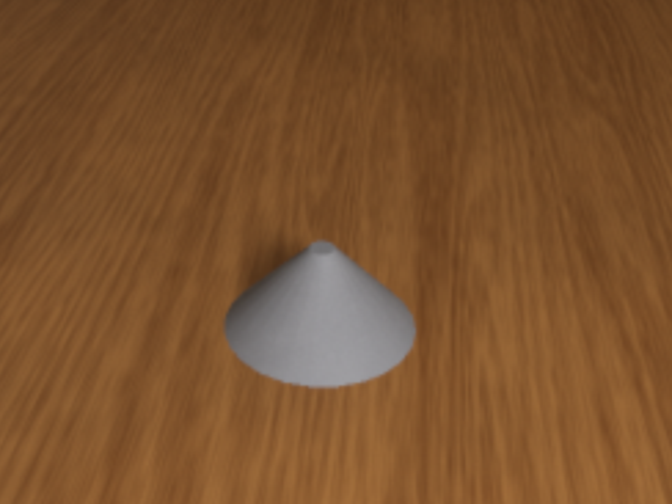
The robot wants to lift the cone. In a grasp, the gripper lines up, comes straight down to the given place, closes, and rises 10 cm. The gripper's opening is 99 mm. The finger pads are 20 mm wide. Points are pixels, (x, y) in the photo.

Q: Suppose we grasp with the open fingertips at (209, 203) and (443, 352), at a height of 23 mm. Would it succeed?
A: No
